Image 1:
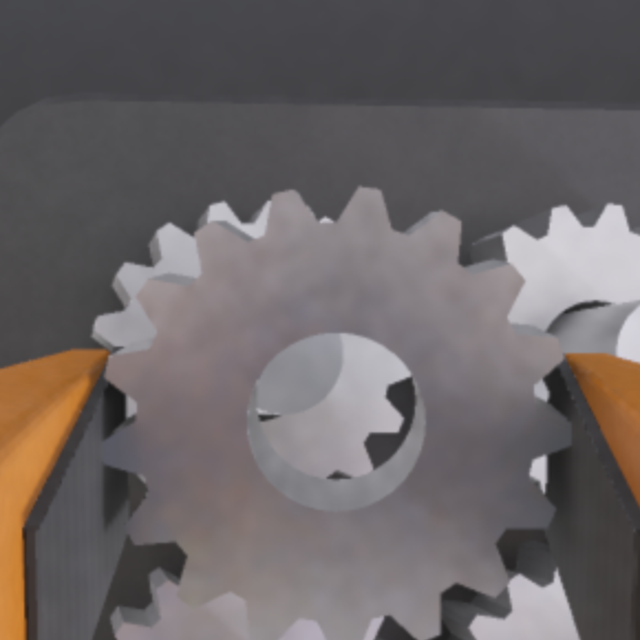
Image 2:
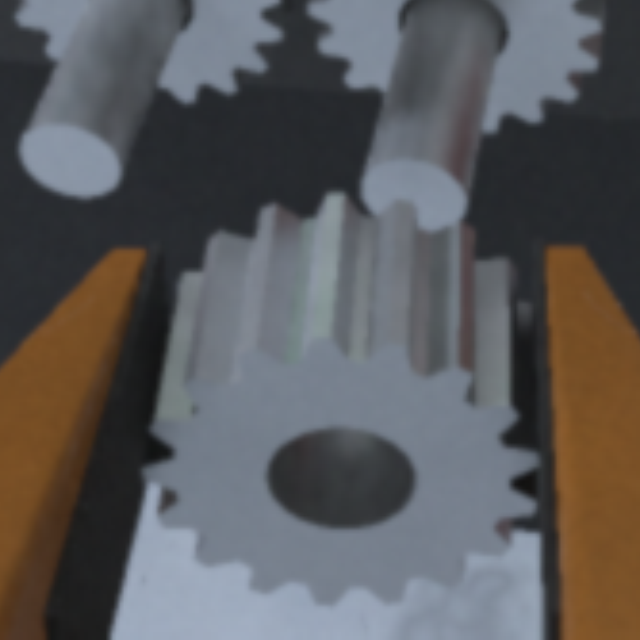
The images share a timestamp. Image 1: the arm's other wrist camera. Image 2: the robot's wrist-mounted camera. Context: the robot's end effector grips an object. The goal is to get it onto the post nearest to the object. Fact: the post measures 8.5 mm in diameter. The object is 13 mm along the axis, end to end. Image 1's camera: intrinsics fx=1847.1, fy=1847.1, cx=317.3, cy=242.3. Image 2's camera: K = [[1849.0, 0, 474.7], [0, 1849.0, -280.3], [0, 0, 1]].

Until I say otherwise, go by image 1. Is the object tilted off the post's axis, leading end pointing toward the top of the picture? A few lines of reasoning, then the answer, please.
Leading end at (336, 400)
10 mm back along its center line: (336, 417)
If it were straight, that would be at (362, 399)
The difference has a component of 17.4 px toward the bottom of the picture
At about 17.73 px/mm, that's 17.4 / 17.73 = 1.0 mm
Its rear end leans asin(1.0 / 10) = 6° that way, so its leading end points toward the top of the picture
Answer: yes
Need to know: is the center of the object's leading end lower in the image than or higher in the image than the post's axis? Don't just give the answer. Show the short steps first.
Leading end at (336, 400), post at (283, 353)
Gap along the axis ≈ 15.4 mm
Pushed straight on, it lands at (303, 400)
Its miss has a component of 46.9 px toward the bottom of the picture
Scale that way ≈ 14.27 px/mm
Offset = 46.9 / 14.27 = 3.3 mm
Answer: lower
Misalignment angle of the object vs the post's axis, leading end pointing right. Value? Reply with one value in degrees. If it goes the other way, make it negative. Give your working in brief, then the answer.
Leading end at (336, 400)
10 mm back along its center line: (336, 417)
If it were straight, that would be at (362, 399)
The difference has a component of 26.3 px left
At about 17.44 px/mm, that's 26.3 / 17.44 = 1.5 mm
Its rear end leans asin(1.5 / 10) = 9° that way, so its leading end points right
Answer: 9
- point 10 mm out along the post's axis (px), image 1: (302, 349)
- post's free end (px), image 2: (413, 196)
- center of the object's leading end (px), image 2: (353, 330)
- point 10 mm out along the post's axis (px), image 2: (389, 299)
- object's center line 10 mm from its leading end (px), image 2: (344, 445)
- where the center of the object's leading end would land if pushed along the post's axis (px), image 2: (394, 166)
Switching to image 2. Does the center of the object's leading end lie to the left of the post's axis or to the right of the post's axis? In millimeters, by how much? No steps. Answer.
left, 2.0 mm
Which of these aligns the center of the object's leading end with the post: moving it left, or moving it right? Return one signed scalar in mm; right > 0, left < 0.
2.0
